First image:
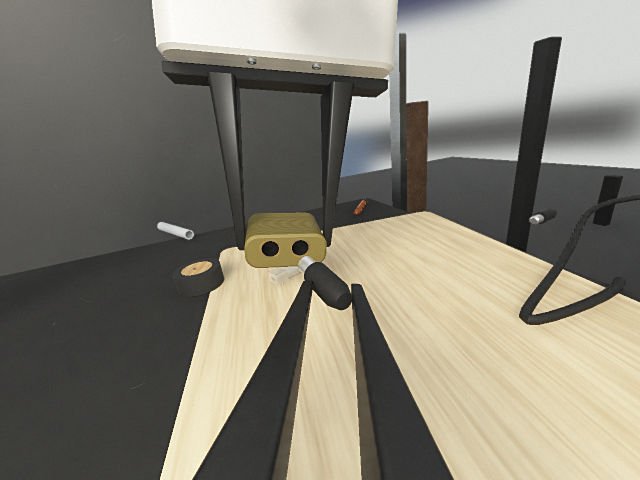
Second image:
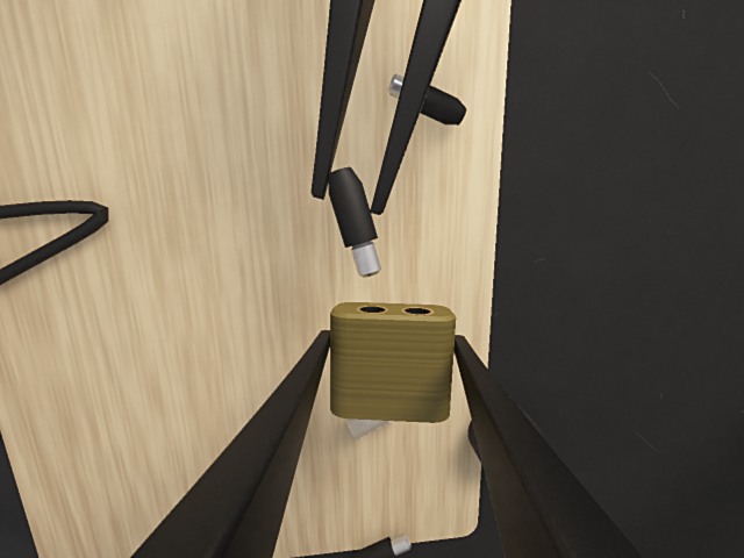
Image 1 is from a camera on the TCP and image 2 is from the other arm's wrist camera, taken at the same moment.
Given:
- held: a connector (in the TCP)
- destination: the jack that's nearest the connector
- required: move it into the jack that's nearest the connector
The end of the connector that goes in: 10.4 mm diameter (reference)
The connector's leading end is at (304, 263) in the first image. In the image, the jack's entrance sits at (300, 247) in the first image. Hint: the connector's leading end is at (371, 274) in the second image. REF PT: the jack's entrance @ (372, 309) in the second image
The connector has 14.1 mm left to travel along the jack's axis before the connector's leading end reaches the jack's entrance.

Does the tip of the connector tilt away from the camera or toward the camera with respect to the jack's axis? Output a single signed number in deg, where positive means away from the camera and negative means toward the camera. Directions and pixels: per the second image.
0.1

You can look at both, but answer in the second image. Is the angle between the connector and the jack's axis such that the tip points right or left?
right

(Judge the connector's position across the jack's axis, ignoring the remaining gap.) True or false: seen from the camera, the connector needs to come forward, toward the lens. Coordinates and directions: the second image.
True

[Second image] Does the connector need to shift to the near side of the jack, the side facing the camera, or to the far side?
near

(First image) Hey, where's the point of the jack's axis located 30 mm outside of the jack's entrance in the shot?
(306, 271)

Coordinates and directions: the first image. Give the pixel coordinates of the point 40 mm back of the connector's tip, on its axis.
(339, 297)

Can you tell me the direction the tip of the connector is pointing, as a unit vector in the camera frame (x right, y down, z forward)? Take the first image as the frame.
[-0.48, -0.35, 0.81]

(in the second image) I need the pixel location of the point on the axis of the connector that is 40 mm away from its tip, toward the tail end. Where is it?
(343, 180)

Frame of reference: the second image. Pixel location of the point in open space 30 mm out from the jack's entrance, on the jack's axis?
(374, 237)

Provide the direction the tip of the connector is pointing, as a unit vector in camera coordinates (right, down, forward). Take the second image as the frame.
[0.28, 0.95, 0.16]

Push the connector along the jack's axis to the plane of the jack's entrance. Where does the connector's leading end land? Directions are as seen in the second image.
(370, 307)

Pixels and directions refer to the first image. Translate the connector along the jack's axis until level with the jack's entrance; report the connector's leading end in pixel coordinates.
(301, 252)
